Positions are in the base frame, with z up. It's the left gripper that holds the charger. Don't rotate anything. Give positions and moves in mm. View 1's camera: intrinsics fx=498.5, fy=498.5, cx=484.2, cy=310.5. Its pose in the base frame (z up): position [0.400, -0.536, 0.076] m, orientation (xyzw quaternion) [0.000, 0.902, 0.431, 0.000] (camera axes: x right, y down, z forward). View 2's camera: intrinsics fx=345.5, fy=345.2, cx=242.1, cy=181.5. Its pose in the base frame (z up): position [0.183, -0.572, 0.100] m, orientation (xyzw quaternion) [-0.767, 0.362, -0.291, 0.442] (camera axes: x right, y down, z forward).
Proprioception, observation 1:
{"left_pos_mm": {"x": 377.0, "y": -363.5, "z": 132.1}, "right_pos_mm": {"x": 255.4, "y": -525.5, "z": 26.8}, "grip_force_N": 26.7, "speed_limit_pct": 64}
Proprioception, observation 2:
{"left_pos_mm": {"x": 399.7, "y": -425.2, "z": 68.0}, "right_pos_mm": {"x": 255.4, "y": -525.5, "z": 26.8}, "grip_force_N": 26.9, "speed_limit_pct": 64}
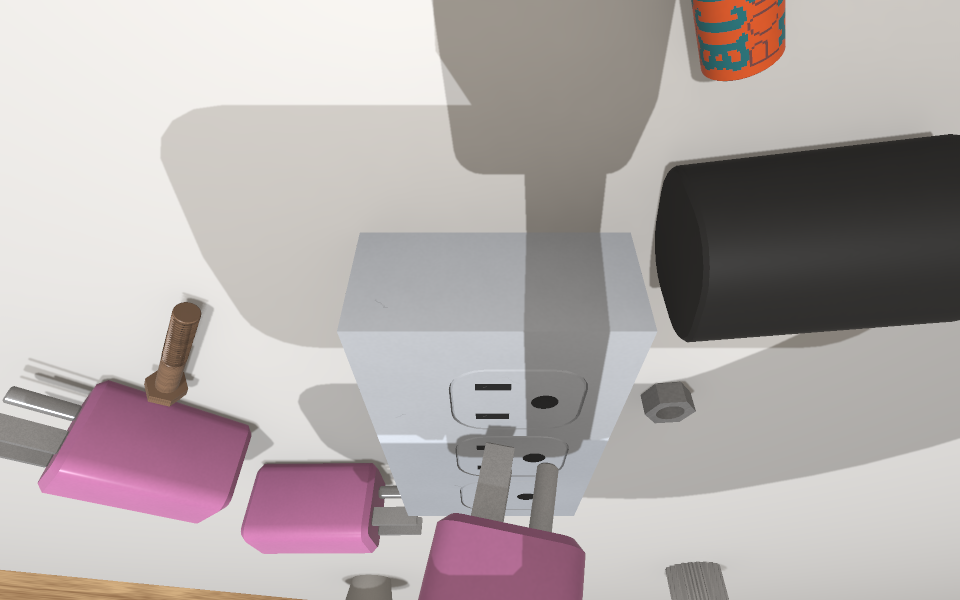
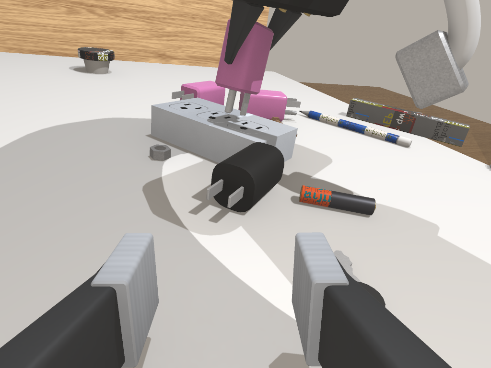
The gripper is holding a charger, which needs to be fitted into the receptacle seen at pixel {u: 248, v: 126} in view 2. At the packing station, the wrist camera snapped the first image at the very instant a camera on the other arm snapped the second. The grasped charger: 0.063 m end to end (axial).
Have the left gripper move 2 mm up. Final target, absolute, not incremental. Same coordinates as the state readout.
{"x": 399.7, "y": -425.2, "z": 70.0}
